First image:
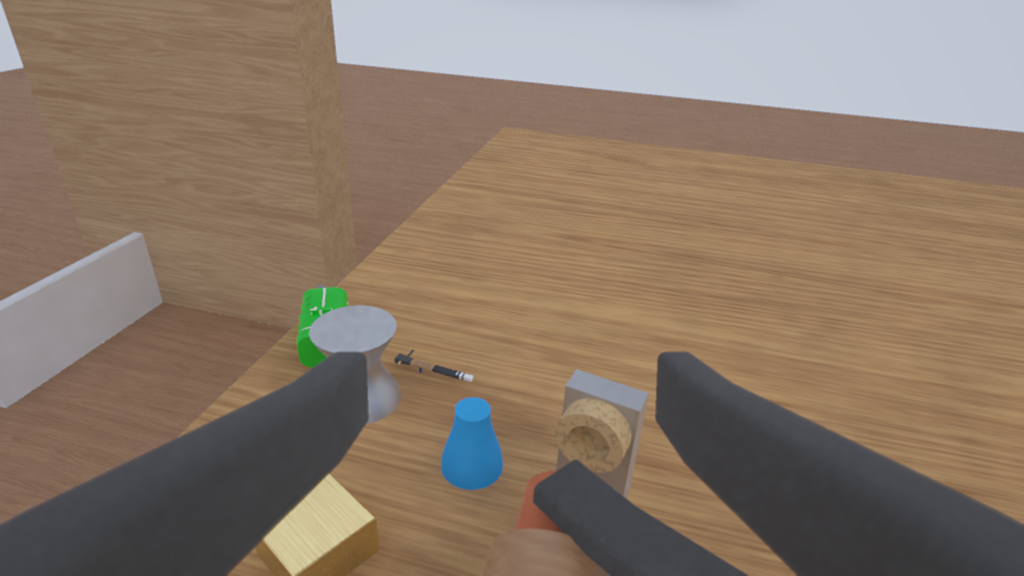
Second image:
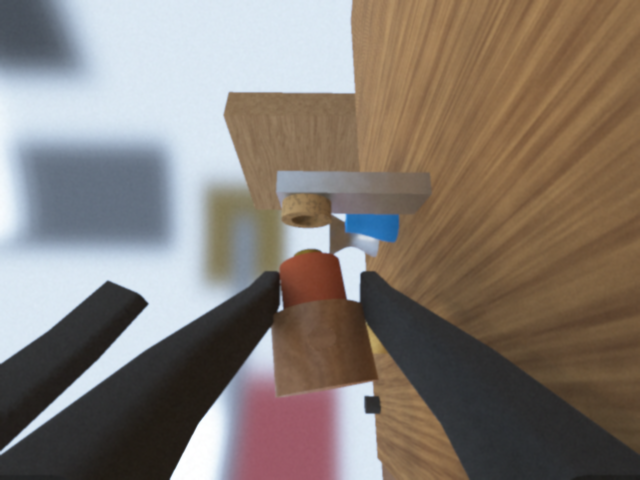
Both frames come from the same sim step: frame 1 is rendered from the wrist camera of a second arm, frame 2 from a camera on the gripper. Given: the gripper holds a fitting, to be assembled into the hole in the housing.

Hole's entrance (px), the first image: [588, 443]
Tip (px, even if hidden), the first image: [572, 483]
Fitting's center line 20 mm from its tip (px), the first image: [563, 530]
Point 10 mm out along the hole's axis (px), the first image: [579, 459]
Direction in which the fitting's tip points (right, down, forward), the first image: [0.25, -0.62, 0.75]
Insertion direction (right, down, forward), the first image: [0.45, -0.43, 0.78]
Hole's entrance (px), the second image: [306, 220]
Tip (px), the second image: [308, 255]
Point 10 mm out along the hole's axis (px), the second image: [306, 236]
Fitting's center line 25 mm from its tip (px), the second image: [314, 297]
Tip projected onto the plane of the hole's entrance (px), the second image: [308, 219]
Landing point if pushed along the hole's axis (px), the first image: [592, 447]
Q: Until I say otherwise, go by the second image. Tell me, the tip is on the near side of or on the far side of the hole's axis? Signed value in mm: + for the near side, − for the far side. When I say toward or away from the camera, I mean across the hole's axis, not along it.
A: 2
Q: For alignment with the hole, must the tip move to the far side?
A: Yes
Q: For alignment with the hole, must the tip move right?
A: No
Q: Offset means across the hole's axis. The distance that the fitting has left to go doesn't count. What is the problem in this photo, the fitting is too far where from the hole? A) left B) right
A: B
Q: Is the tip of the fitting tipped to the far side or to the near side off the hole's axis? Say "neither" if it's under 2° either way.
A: Far side
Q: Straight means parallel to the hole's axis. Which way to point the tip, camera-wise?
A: Toward the camera.
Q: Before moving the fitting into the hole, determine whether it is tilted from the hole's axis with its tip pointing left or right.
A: Left
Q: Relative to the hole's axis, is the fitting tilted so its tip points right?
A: No
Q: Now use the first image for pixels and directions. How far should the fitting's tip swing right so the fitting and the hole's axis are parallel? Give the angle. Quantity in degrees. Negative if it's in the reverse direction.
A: 15
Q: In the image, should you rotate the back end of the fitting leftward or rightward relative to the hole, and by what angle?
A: Leftward, 15°
